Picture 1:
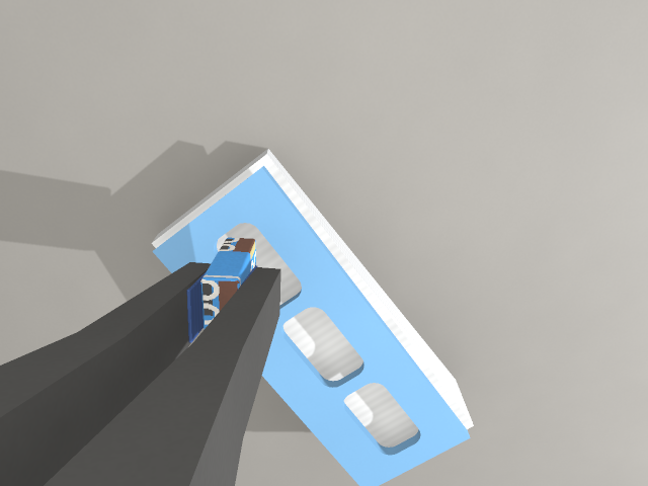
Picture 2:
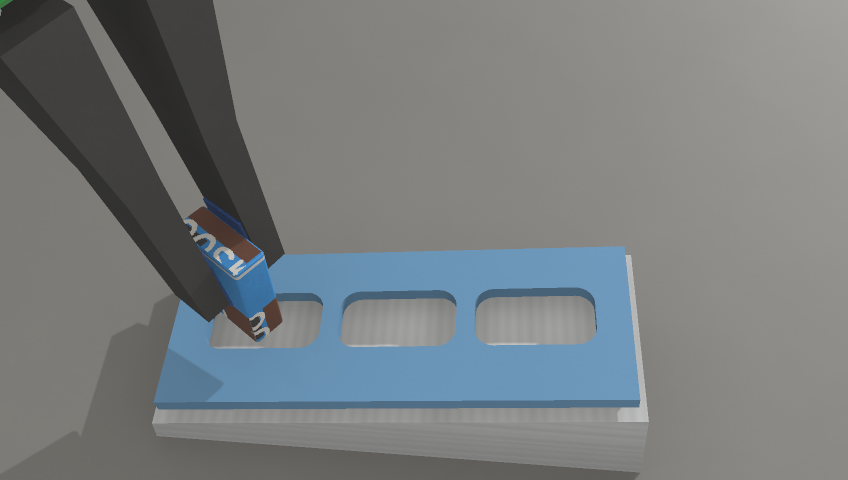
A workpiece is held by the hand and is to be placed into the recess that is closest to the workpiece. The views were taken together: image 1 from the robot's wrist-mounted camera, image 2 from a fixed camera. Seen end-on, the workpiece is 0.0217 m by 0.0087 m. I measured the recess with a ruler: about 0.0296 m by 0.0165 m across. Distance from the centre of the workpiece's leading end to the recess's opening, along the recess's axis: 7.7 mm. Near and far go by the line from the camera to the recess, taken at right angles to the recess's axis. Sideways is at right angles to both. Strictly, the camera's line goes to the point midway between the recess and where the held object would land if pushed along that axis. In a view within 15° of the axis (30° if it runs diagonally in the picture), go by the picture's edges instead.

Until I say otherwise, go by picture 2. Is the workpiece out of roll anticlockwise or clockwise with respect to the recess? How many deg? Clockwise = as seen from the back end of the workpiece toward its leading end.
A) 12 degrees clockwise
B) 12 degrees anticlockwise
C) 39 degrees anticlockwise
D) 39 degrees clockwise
D

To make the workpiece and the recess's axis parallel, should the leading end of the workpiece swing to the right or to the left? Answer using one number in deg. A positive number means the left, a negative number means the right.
-4

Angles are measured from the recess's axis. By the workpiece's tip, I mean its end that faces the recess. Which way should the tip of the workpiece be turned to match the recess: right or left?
Right
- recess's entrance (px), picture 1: (257, 269)
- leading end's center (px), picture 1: (241, 272)
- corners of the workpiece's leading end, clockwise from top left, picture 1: (225, 236), (256, 238), (256, 305), (227, 304)
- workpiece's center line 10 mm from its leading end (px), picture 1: (235, 287)
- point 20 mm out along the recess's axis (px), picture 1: (243, 296)
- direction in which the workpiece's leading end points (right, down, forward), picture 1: [0.00, -0.36, 0.93]
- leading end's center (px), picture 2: (242, 308)
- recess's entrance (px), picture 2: (264, 320)
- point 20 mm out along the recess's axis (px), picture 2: (243, 274)
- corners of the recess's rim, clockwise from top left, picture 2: (214, 294), (325, 292), (317, 347), (201, 348)
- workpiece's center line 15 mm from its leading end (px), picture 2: (229, 272)
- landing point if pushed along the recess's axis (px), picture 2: (250, 325)
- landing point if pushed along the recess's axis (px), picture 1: (247, 263)

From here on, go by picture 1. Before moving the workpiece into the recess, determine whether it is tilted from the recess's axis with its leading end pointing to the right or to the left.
left

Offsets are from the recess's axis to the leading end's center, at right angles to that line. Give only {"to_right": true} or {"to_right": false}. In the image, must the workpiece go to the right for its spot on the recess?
{"to_right": true}

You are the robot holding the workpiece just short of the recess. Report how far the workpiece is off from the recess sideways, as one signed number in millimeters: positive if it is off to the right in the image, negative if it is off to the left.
-4 mm
